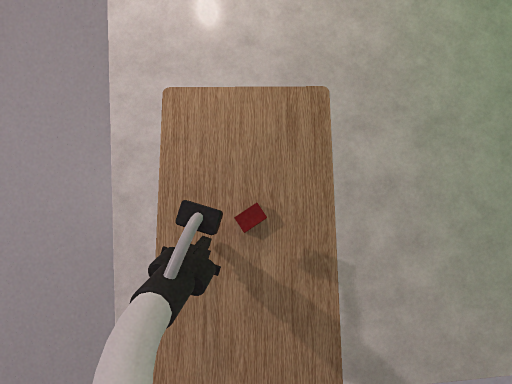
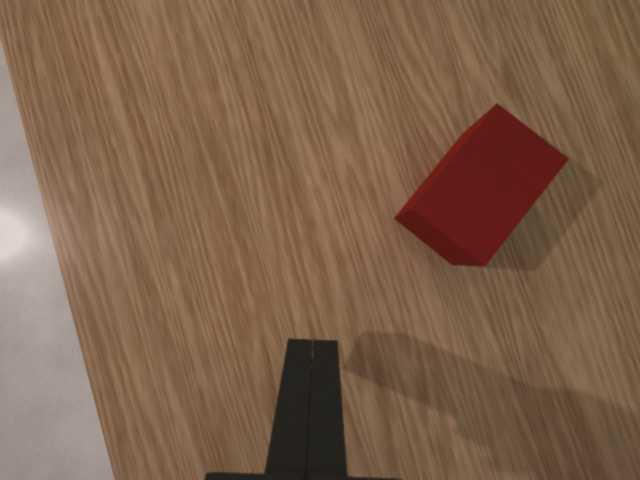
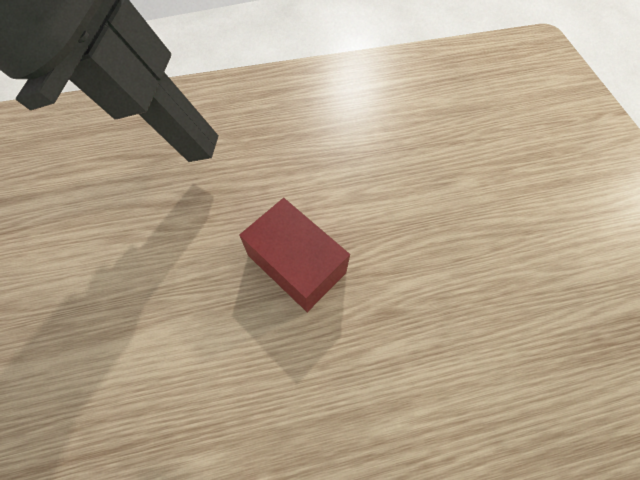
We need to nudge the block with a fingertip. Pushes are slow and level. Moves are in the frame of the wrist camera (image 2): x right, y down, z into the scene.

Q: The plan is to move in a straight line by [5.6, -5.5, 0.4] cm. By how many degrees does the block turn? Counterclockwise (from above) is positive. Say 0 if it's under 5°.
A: 0

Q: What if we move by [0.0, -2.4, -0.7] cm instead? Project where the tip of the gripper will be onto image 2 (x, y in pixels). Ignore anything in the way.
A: [311, 293]

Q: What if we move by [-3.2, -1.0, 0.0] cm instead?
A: [219, 328]
